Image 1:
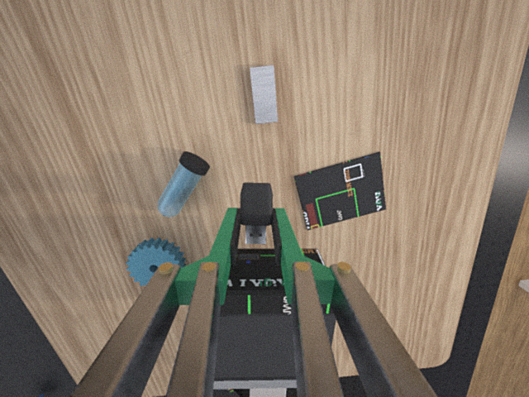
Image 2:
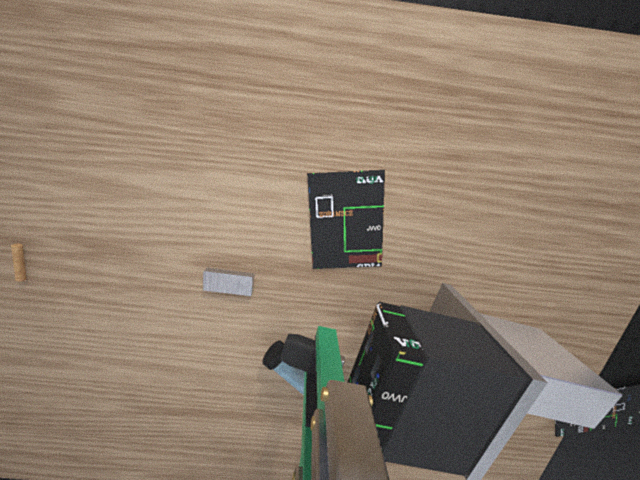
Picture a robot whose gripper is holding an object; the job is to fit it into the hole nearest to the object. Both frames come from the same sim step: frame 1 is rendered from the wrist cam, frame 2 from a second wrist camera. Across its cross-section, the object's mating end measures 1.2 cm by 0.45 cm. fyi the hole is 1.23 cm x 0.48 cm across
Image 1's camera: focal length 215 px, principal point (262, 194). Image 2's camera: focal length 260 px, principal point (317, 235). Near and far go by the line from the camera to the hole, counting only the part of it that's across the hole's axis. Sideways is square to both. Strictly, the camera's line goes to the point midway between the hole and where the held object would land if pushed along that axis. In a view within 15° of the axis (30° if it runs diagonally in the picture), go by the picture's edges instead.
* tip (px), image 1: (255, 242)
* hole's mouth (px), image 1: (248, 256)
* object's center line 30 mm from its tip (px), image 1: (256, 192)
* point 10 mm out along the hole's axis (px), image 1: (248, 242)
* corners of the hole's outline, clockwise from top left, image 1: (238, 254), (258, 254), (258, 259), (238, 259)
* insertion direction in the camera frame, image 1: [-0.01, 0.94, 0.34]
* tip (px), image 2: (341, 367)
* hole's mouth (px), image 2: (355, 376)
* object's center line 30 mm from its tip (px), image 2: (293, 349)
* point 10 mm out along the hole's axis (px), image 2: (339, 372)
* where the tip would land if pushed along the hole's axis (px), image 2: (358, 370)
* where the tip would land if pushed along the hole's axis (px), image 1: (255, 256)
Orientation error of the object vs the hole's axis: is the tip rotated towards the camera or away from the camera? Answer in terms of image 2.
towards
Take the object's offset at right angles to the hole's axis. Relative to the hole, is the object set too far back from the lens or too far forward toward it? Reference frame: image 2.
Too far forward toward the lens, 2.8 mm.
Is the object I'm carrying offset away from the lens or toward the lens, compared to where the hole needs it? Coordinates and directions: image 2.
It's offset toward the lens.
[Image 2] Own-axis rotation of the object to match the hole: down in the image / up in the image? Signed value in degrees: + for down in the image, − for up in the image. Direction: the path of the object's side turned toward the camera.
0
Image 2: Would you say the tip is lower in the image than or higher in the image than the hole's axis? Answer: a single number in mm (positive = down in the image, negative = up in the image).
-3.2
